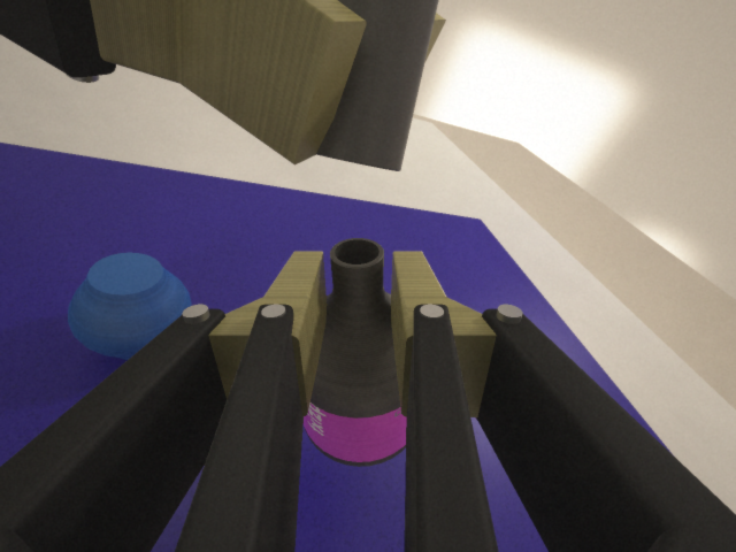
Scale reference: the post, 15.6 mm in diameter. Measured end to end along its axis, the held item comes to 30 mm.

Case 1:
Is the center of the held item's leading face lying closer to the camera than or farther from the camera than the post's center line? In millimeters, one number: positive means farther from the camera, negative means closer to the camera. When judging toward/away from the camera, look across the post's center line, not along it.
-7.8

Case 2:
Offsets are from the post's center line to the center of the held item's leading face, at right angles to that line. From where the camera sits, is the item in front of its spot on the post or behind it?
in front

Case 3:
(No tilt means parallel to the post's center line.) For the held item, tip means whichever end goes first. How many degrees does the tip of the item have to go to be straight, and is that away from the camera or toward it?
17°, away from the camera

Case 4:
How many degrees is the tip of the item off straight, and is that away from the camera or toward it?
17°, toward the camera

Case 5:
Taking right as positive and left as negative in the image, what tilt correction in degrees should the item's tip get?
13°

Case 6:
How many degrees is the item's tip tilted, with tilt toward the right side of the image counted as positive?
-13°
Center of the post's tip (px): (357, 251)
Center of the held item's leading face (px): (352, 161)
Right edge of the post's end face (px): (384, 250)
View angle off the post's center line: 56°
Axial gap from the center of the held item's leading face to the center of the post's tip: 28.5 mm
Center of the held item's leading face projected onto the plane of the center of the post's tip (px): (356, 267)
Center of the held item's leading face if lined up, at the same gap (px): (353, 150)
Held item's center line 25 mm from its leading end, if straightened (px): (347, 13)
